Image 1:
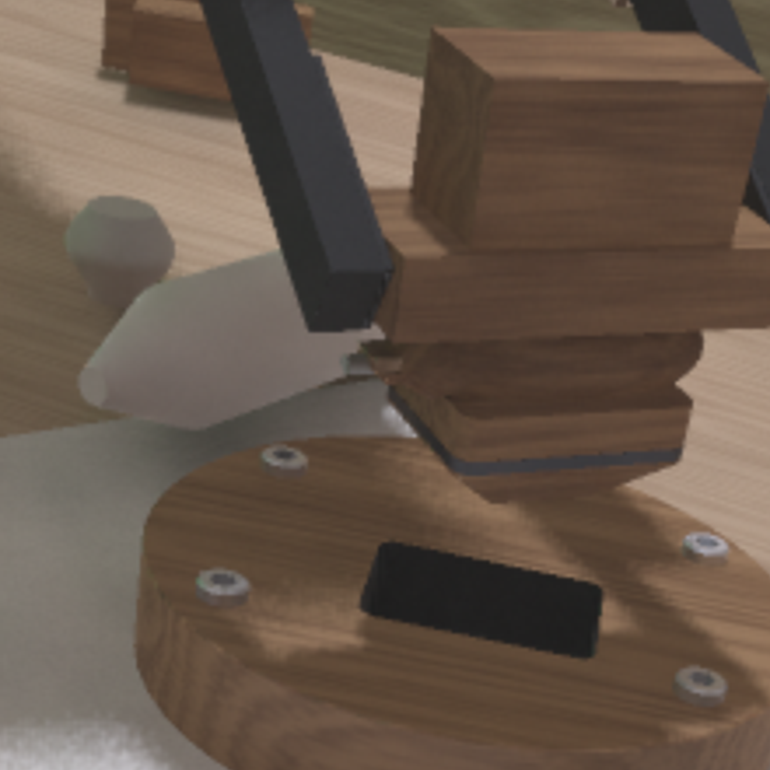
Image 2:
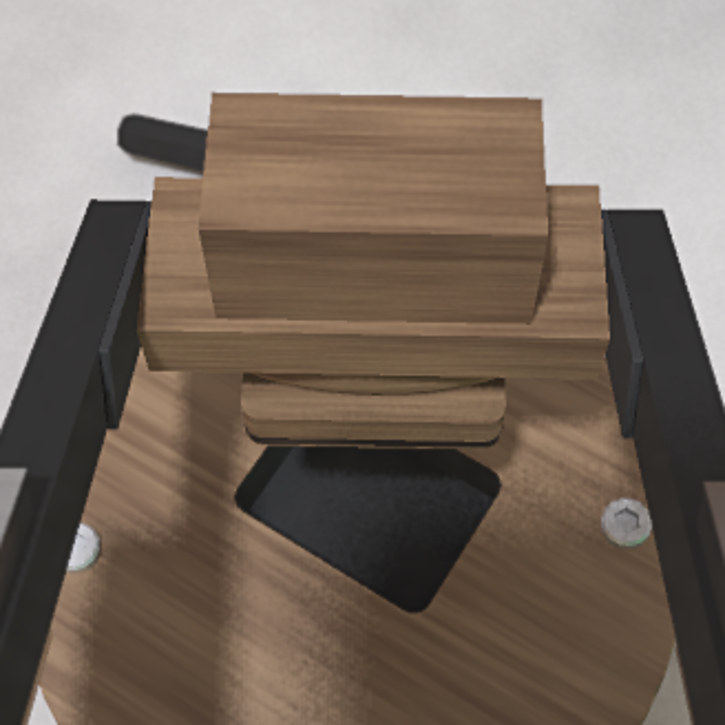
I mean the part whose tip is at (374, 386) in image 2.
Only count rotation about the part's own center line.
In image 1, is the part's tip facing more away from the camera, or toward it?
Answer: Away
